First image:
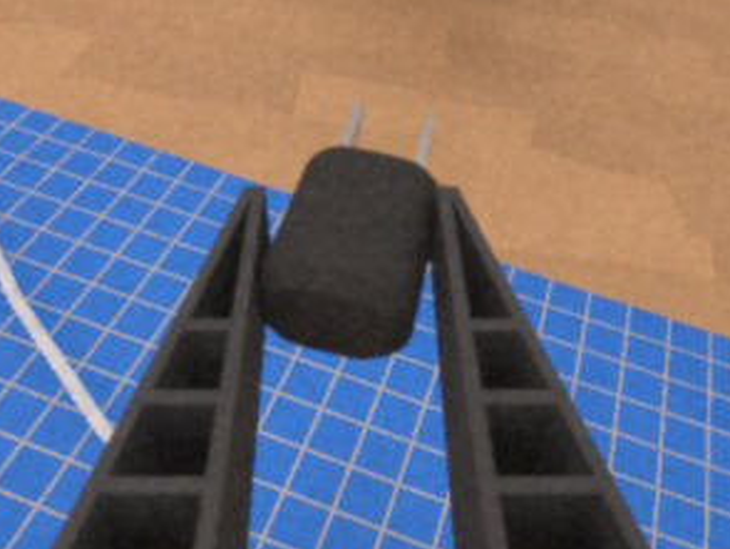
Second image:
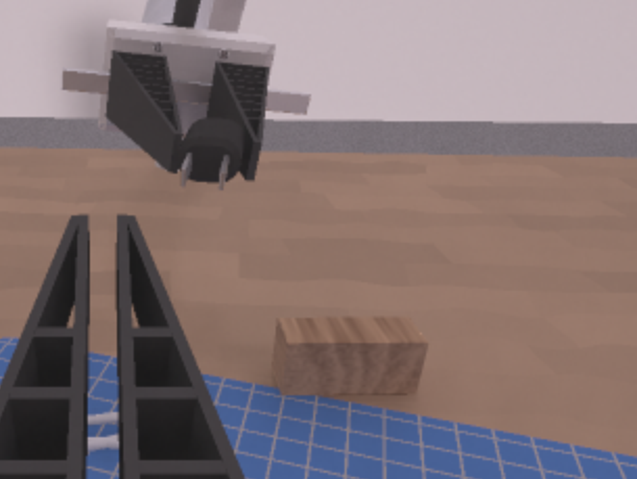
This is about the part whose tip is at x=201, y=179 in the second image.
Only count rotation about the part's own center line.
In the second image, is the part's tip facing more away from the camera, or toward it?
Toward
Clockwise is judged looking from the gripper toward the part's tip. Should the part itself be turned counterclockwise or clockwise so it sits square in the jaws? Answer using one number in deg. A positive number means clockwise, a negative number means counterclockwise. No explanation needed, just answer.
-6
